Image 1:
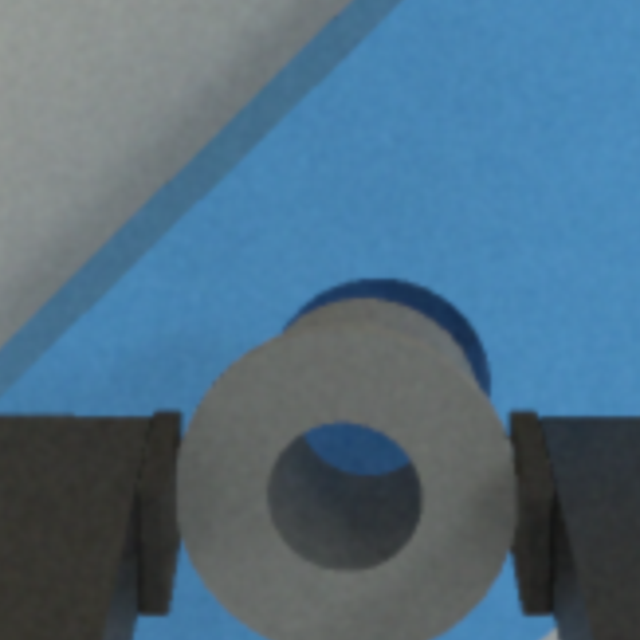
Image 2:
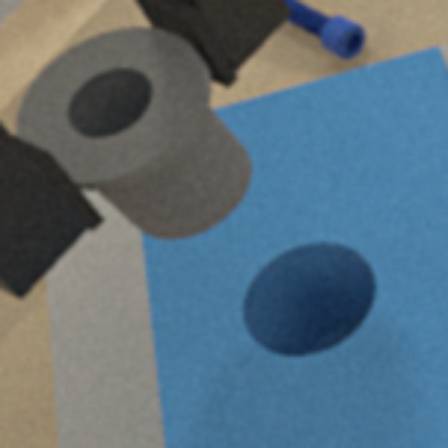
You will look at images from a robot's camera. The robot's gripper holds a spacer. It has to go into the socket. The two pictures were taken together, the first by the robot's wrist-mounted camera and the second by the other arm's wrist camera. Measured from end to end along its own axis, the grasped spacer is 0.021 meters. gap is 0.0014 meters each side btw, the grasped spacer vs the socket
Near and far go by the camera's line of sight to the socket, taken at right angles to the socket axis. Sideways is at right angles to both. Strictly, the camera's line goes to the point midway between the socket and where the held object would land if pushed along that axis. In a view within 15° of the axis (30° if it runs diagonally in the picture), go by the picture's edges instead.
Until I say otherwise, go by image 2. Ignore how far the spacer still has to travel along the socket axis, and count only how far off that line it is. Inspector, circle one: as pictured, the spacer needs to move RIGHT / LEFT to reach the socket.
Right
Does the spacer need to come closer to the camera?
Yes.
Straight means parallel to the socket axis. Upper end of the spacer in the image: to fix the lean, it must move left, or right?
right
